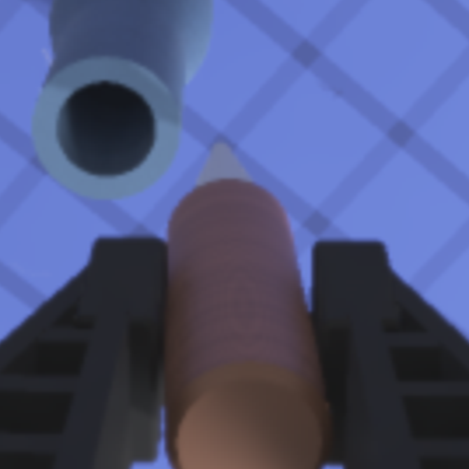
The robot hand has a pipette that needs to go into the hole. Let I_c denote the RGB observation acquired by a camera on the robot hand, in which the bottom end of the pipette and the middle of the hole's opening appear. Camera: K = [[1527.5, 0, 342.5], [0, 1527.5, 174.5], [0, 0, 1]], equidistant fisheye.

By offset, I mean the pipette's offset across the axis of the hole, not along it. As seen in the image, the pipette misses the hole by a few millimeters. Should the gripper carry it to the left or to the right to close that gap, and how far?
To the left, 14 mm
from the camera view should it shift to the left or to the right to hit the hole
to the left
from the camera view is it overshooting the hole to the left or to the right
to the right
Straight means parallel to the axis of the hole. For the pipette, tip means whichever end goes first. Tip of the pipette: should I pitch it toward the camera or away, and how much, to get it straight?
Toward, 2.0°
